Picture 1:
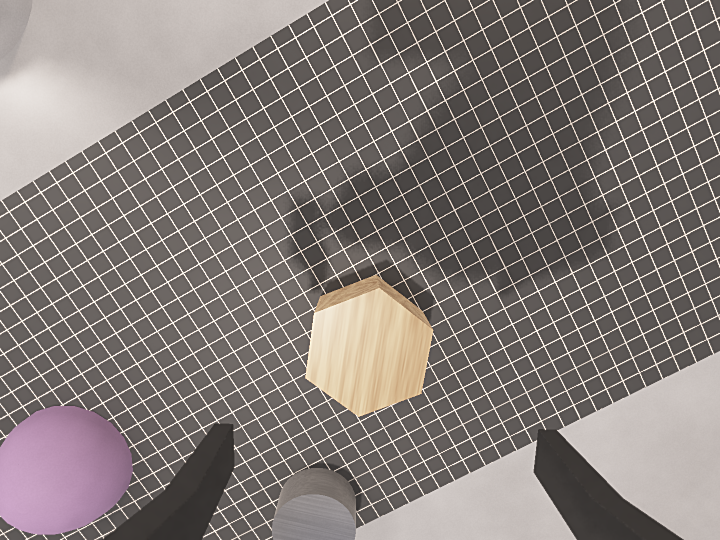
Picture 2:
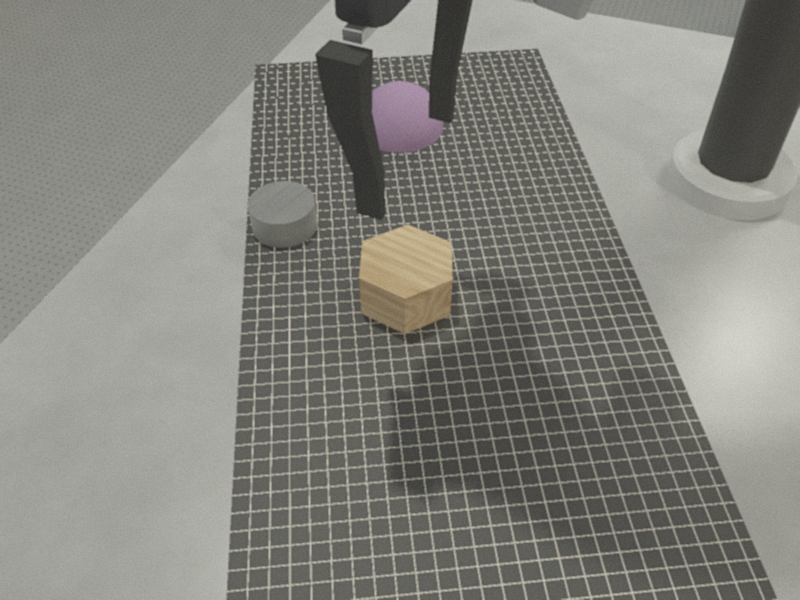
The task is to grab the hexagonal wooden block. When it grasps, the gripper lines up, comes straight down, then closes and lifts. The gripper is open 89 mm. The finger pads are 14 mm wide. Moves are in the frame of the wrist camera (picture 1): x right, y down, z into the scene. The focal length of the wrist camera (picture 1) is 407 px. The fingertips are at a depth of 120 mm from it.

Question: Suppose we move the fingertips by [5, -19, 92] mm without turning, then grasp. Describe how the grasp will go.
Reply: It's held firmly, and lifts cleanly.

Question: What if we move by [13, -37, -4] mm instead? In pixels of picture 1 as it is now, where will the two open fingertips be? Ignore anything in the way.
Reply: [274, 321] and [585, 327]

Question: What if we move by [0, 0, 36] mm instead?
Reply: [263, 405] and [495, 409]

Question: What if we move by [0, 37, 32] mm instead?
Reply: [260, 506] and [498, 510]

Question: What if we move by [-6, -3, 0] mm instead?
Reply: [213, 435] and [515, 441]
